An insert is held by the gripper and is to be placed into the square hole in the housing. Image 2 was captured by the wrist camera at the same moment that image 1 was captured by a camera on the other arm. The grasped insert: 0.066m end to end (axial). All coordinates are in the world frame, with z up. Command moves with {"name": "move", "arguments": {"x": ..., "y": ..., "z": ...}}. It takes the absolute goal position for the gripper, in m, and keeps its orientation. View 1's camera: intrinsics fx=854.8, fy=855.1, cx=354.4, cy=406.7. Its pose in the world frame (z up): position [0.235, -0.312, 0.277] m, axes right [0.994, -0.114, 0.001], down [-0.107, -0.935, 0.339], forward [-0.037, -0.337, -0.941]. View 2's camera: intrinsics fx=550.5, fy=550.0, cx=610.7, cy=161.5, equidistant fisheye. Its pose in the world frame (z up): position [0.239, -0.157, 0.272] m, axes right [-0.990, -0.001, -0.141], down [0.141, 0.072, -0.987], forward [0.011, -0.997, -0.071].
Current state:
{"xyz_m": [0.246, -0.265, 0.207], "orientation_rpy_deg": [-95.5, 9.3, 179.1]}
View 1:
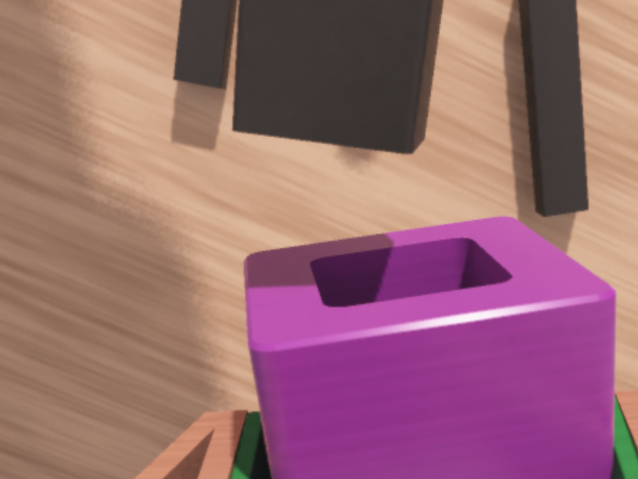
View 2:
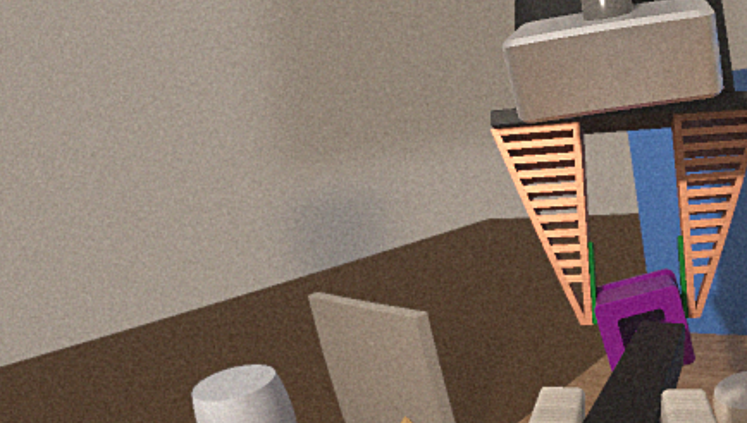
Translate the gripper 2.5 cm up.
{"name": "move", "arguments": {"x": 0.246, "y": -0.265, "z": 0.232}}

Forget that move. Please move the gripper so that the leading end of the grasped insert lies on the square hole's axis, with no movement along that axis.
{"name": "move", "arguments": {"x": 0.251, "y": -0.265, "z": 0.206}}

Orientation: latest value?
[-95.5, 9.3, 179.1]
